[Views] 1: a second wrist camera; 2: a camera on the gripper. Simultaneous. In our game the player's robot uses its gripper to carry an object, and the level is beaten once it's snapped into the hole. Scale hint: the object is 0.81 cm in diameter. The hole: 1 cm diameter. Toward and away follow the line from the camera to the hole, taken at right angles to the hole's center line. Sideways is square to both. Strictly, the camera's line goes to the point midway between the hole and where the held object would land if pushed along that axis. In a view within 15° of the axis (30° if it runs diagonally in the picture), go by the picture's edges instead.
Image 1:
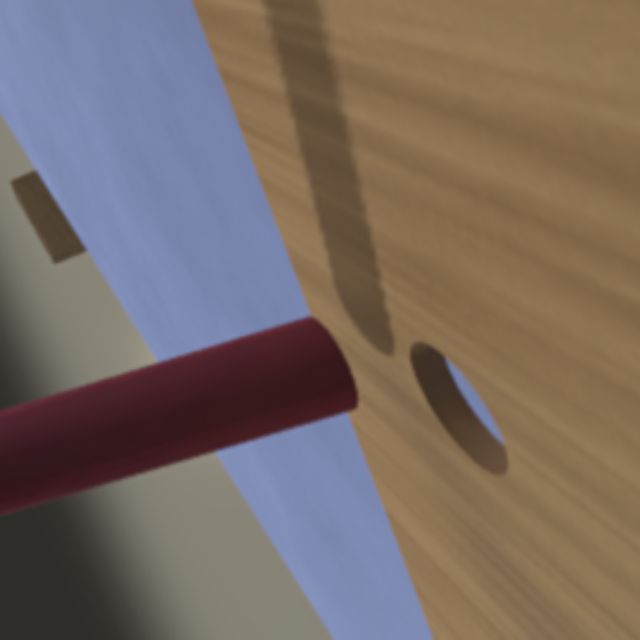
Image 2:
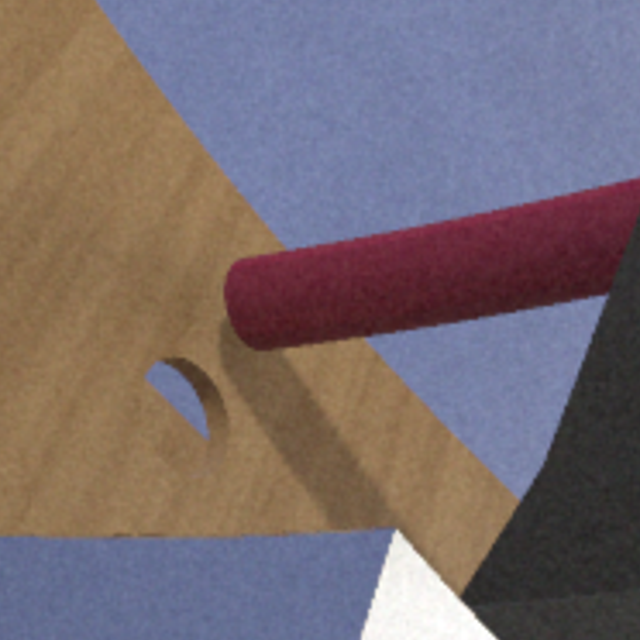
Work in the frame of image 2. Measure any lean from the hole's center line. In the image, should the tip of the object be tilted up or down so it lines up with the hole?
down
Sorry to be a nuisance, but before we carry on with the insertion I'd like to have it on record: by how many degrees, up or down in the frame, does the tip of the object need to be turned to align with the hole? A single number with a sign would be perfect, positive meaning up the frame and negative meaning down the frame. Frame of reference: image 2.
-4°
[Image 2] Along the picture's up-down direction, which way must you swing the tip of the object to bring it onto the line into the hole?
Downward
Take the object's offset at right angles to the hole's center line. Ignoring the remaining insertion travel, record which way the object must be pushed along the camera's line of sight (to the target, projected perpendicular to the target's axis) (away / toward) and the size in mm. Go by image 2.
Toward, 8.3 mm
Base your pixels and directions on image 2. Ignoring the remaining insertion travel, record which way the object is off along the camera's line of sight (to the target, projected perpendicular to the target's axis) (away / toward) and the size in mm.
Away, 8.3 mm
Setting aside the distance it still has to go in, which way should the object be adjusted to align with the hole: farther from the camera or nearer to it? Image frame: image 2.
Nearer
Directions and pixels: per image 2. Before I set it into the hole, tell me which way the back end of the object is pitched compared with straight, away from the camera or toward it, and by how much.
Away from the camera by 3°
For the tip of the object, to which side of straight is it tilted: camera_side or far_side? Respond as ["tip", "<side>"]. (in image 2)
["tip", "camera_side"]
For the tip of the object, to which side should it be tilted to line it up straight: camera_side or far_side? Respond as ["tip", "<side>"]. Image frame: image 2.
["tip", "far_side"]
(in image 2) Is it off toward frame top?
Yes
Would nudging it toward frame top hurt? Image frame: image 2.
Yes
